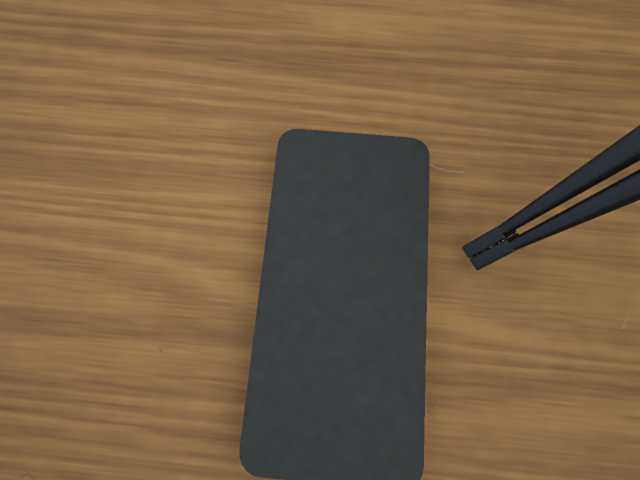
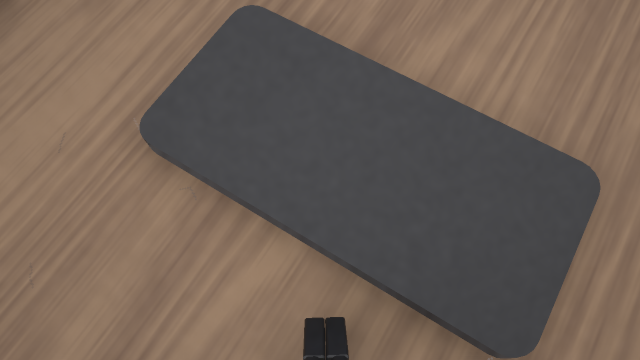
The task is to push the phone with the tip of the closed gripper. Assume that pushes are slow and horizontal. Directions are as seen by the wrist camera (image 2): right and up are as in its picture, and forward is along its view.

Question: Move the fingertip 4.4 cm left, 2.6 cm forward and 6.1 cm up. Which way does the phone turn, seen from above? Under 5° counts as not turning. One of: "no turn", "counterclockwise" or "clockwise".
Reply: clockwise
